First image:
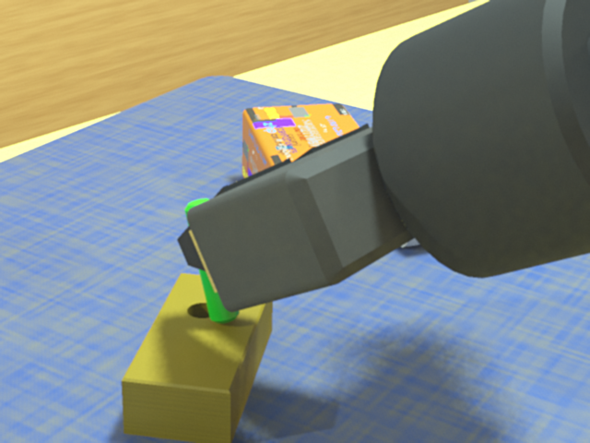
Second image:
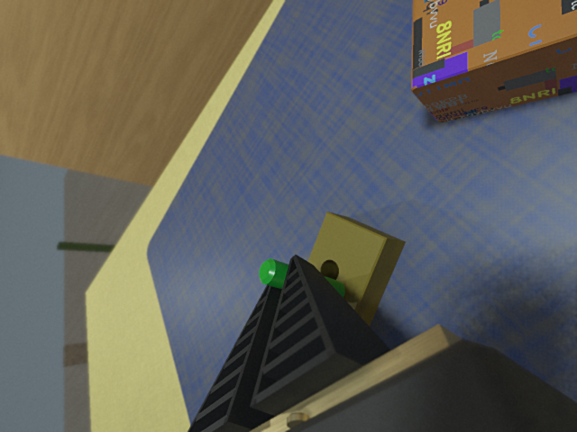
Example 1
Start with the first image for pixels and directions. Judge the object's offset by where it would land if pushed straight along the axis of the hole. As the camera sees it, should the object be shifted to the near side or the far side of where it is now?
the far side
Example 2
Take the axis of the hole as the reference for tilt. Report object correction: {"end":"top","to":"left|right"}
{"end":"top","to":"right"}
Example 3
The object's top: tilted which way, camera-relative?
Away from the camera.
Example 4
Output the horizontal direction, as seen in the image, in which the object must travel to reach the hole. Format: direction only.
left
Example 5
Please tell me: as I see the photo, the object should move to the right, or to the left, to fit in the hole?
To the left
